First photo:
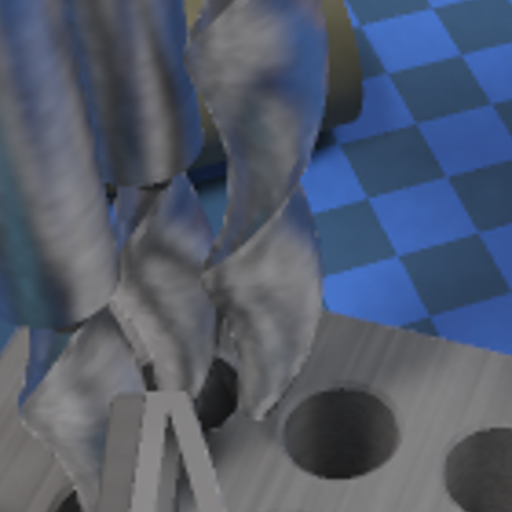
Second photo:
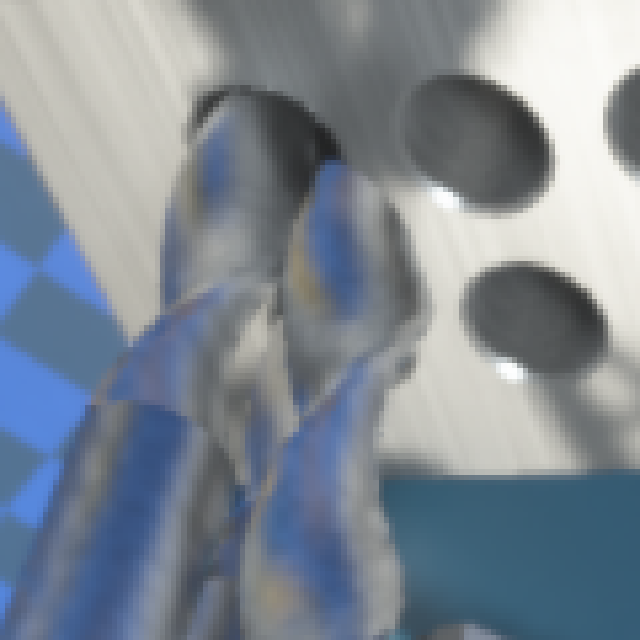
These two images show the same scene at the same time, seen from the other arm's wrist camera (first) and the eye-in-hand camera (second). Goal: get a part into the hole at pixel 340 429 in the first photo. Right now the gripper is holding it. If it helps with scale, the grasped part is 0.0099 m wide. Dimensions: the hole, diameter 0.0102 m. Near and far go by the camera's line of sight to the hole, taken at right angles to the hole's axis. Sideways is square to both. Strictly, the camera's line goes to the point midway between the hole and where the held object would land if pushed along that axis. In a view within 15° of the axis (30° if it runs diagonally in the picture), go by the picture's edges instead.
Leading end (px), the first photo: [263, 373]
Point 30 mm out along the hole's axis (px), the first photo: [321, 185]
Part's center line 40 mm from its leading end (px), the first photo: [256, 43]
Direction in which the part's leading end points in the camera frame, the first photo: [-0.12, 0.56, 0.82]
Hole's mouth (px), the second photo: [474, 146]
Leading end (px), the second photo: [369, 220]
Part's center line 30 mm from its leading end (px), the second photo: [326, 558]
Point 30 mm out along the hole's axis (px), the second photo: [383, 452]
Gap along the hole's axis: 6.3 mm
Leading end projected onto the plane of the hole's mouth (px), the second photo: [388, 161]
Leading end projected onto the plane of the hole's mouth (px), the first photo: [269, 418]

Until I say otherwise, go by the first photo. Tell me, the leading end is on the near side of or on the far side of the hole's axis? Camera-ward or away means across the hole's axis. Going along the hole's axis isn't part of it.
Far side

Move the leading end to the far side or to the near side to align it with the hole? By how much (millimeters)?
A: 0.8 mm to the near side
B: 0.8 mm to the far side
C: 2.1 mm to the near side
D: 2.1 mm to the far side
C

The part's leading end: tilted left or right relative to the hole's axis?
Left

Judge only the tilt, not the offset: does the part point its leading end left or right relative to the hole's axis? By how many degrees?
Left, 3°

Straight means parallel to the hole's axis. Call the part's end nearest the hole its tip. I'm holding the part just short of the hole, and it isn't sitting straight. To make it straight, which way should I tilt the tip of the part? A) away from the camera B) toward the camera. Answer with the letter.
B

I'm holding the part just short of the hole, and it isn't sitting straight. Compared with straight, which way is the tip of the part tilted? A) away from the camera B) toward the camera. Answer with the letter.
A

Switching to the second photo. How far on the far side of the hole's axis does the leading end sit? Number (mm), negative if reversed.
4.1

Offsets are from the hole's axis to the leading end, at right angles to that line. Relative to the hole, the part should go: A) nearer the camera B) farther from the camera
A
